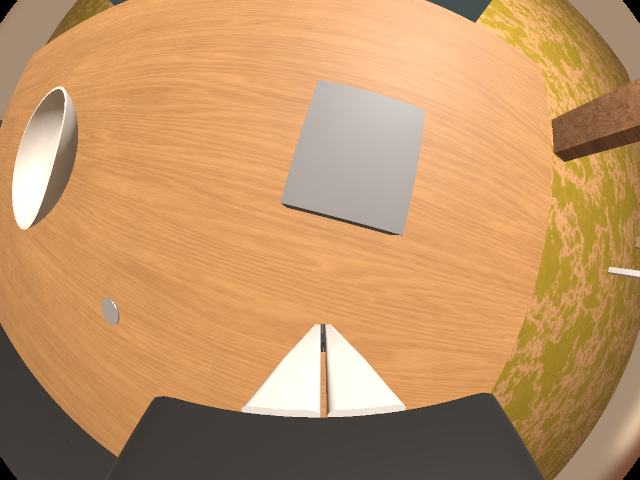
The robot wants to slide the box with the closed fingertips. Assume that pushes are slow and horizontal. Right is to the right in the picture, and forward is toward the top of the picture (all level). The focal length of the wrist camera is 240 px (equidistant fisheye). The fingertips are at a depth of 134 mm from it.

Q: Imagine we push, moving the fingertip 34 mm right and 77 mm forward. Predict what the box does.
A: It slides, and turns counterclockwise by about 15° (seen from above).

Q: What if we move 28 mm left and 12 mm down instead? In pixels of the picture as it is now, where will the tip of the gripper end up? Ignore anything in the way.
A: (278, 320)
